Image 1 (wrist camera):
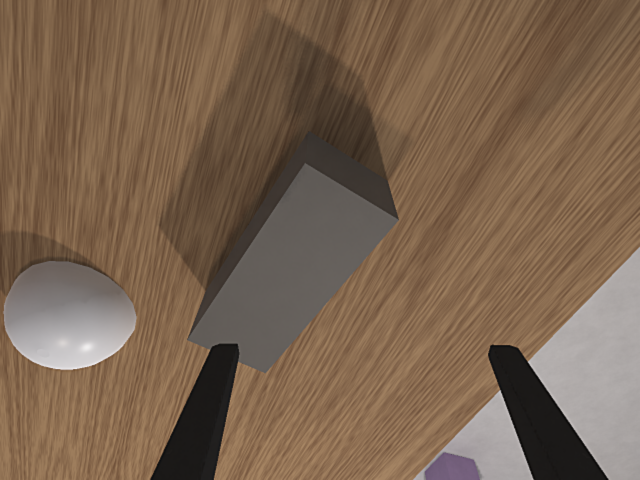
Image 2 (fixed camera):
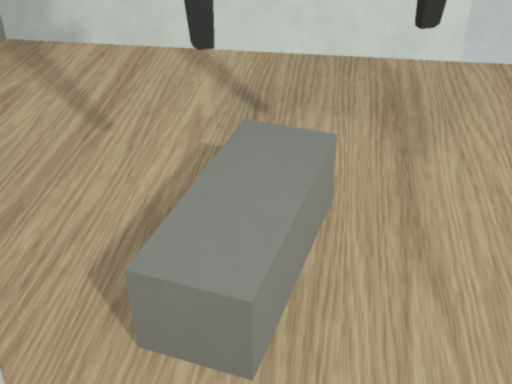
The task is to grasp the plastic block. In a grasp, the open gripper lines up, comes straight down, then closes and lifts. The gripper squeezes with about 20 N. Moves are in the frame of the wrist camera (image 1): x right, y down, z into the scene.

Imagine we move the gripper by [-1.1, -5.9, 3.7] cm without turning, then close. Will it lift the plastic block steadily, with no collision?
No

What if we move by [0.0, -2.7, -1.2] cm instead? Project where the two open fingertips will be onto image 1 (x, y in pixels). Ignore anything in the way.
[229, 254] and [508, 254]

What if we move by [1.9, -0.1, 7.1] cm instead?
[310, 306] and [466, 307]

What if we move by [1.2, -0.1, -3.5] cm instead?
[262, 390] and [617, 392]

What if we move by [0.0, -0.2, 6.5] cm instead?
[267, 306] and [428, 306]
